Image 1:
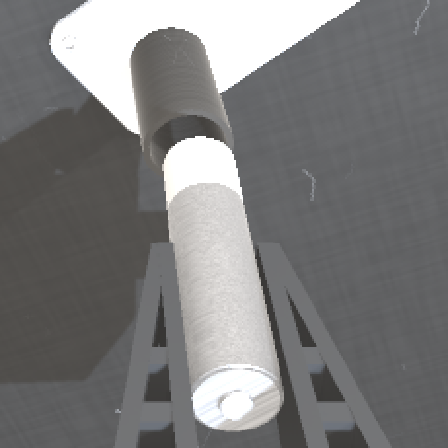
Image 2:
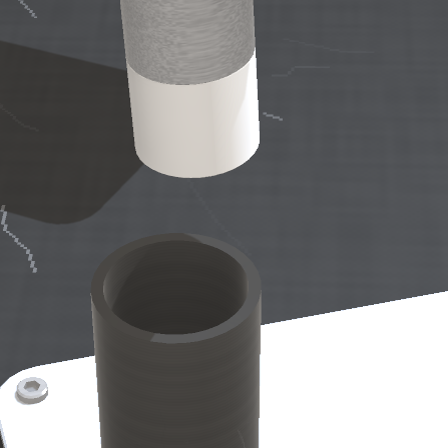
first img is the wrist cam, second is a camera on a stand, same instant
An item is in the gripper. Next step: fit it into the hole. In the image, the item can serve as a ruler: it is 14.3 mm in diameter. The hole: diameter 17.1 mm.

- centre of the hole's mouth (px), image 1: [188, 146]
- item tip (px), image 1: [198, 164]
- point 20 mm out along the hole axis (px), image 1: [203, 214]
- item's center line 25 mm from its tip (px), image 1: [214, 264]
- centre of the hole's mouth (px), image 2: [175, 286]
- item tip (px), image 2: [197, 144]
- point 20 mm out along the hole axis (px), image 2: [172, 148]
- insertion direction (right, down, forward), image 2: [0.07, 0.76, 0.65]
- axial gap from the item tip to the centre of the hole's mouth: 15.0 mm
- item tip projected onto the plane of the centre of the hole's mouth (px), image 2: [198, 245]
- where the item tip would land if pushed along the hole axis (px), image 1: [187, 117]

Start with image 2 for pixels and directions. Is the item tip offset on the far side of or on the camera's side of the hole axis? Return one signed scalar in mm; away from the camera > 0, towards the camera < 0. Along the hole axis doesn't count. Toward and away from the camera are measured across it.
7.5

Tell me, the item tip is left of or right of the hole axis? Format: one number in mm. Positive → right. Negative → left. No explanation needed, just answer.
2.8

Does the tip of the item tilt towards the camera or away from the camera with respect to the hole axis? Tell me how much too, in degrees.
1° towards
